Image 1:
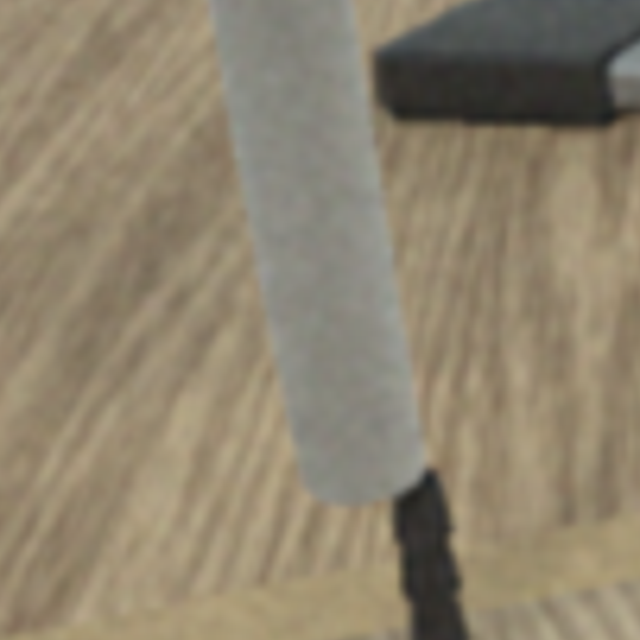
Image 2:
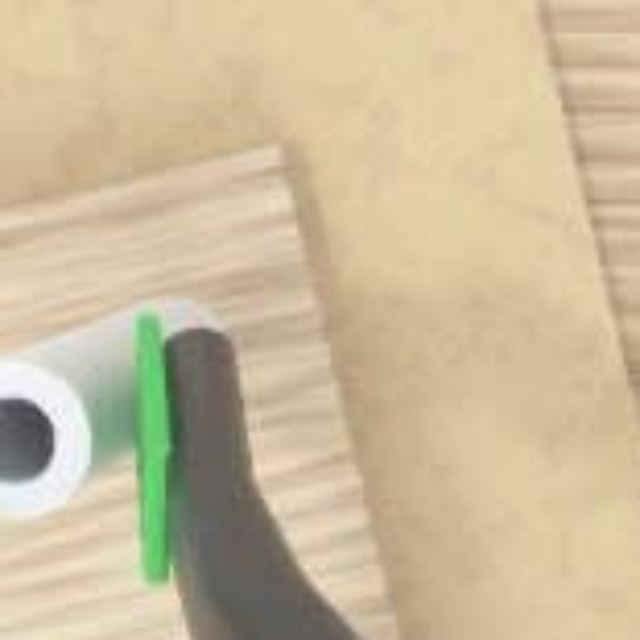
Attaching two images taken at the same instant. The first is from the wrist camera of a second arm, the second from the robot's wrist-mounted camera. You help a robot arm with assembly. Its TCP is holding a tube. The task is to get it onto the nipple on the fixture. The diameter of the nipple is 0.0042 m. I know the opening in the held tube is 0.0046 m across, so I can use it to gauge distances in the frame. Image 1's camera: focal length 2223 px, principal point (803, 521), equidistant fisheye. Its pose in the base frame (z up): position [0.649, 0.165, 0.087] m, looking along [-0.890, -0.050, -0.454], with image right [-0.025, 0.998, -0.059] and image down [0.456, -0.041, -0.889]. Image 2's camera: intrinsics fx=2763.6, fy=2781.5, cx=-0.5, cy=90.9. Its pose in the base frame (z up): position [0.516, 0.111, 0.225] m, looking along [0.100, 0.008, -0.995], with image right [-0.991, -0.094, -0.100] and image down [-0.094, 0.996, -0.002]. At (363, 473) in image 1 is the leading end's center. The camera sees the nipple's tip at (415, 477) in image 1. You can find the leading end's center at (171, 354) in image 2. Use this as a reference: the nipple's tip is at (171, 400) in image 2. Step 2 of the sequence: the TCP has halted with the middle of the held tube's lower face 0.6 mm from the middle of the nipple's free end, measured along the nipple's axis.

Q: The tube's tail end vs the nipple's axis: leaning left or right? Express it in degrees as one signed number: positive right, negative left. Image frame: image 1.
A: -1

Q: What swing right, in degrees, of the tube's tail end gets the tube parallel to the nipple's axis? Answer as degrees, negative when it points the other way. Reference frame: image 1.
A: 1

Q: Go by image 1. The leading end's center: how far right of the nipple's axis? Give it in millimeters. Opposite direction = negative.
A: -3.3

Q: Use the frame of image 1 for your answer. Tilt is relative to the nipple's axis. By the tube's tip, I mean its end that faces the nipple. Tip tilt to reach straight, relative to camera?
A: 7° toward the camera.
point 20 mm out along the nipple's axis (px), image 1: (373, 184)
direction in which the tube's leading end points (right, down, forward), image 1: [0.05, 0.83, 0.56]
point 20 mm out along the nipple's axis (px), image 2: (159, 434)
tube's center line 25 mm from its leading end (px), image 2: (107, 389)
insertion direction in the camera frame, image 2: [0.10, 0.00, 0.99]
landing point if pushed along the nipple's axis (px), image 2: (172, 353)
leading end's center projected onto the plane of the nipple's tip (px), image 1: (365, 481)

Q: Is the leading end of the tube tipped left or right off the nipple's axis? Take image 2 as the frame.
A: right

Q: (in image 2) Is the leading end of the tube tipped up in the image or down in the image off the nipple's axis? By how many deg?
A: 0 degrees
